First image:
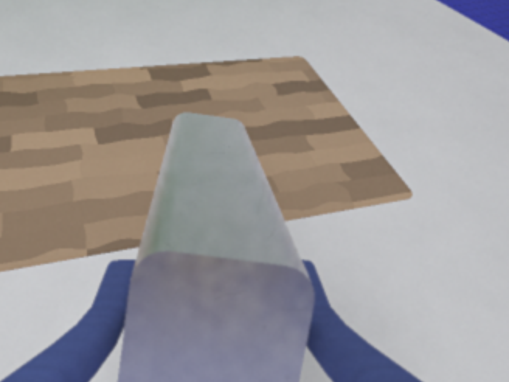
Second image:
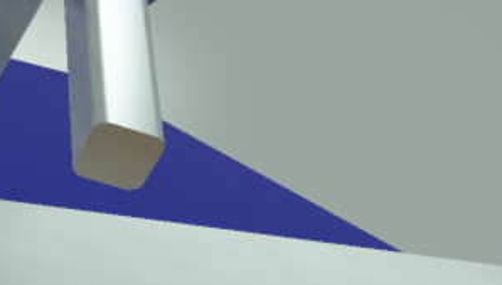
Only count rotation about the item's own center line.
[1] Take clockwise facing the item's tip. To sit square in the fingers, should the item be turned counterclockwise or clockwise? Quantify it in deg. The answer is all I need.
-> clockwise, 8.3°
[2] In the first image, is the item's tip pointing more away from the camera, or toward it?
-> away
